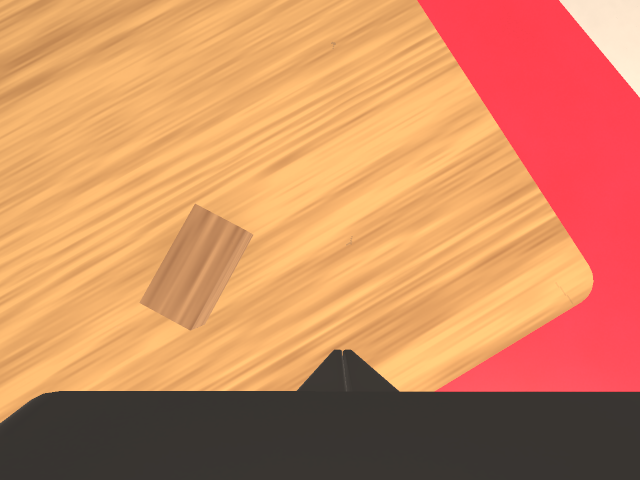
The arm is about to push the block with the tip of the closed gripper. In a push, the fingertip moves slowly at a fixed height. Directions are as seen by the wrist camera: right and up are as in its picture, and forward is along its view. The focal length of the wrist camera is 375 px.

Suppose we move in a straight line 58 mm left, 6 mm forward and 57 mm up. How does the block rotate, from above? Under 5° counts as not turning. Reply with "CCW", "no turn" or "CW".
CCW

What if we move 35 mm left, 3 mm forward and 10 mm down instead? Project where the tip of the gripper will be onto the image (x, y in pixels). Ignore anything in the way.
(250, 380)

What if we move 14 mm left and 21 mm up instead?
(305, 301)

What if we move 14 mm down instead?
(343, 394)
